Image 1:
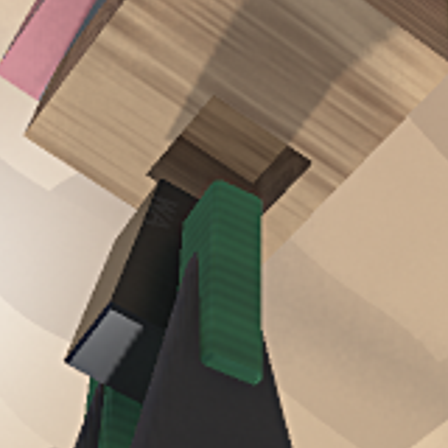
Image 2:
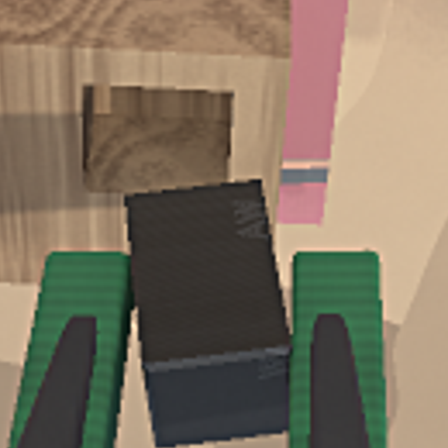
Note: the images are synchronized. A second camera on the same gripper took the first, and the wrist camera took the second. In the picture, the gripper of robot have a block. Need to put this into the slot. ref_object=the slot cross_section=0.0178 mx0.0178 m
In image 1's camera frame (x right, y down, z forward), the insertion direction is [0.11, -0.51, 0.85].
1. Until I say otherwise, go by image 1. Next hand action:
Tilt the block's tail end 4.5° right and 7.3° toward the camera, pivoting on its leading end. Turn it 5.4° clockwise, as seen from its tail end. Shift the block 4 mm right and 4 mm toward the camera. Then guide it straight in.
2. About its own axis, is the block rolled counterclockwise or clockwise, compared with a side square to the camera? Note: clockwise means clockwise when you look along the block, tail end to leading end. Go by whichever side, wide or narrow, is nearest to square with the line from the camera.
Clockwise
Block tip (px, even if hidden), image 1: (185, 233)
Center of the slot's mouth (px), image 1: (228, 168)
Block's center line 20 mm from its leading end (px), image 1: (147, 337)
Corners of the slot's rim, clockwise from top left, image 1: (213, 94), (313, 162), (242, 237), (145, 174)
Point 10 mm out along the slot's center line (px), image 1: (219, 208)
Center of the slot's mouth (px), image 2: (156, 143)
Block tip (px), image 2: (196, 228)
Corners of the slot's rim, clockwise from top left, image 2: (80, 83), (233, 91), (227, 199), (84, 191)
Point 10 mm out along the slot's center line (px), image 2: (150, 203)
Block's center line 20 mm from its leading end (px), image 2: (216, 367)
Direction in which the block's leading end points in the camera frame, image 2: [-0.16, -0.66, 0.73]
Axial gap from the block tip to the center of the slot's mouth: 12 mm
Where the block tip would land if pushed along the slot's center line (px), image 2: (201, 156)
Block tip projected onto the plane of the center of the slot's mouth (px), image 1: (198, 185)
